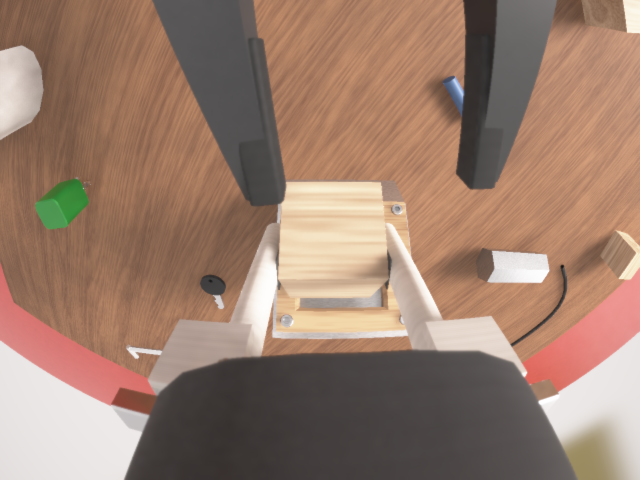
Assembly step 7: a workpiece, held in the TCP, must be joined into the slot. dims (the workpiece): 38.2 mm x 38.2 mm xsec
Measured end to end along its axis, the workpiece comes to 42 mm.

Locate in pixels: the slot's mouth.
x=341, y=265
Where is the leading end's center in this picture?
x=329, y=259
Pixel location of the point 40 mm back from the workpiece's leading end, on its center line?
x=332, y=229
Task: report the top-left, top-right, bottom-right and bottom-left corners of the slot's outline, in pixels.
x=300, y=226, x=379, y=227, x=384, y=306, x=298, y=307
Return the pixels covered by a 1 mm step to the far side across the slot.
1.9
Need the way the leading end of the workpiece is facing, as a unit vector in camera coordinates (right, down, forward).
[0.00, 0.34, 0.94]
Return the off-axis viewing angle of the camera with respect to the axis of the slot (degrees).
15.5°
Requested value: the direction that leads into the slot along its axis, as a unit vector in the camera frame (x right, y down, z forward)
[0.00, 0.34, 0.94]
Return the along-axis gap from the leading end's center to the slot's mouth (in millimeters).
8.5 mm
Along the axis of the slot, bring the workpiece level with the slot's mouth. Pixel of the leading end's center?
x=329, y=264
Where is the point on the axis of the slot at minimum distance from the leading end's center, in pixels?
x=342, y=261
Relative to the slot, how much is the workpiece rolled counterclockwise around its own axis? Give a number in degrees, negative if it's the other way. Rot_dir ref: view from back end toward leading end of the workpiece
0.0
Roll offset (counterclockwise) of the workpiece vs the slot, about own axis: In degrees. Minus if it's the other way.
0.0
